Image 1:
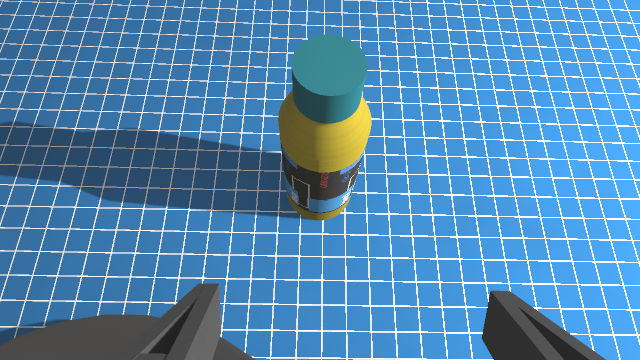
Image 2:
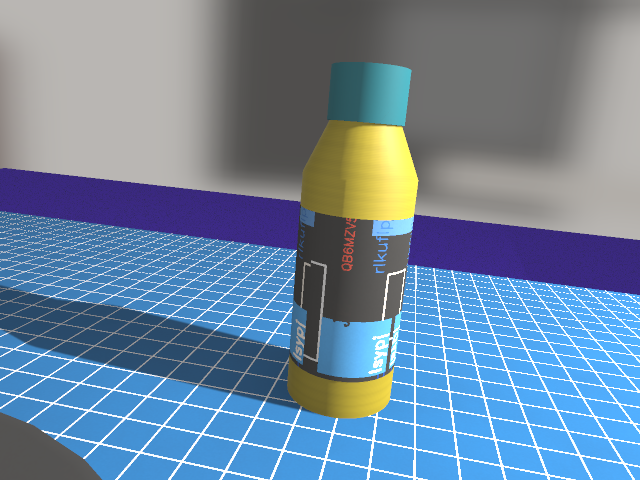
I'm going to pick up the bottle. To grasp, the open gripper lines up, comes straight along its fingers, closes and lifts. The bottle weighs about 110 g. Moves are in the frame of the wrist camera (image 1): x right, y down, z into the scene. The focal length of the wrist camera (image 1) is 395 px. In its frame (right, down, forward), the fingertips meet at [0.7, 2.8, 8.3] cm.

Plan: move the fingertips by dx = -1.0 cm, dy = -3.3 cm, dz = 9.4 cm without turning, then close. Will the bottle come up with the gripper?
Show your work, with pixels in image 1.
Open fingertips: [251, 166] and [376, 170]
Their height above the table: 8.1 cm
Way in: clear.
The fingers overlap it by 0.5 cm from their tips.
They meet a corner or a slope.
That's too steep for friction to hold.
Answer: No
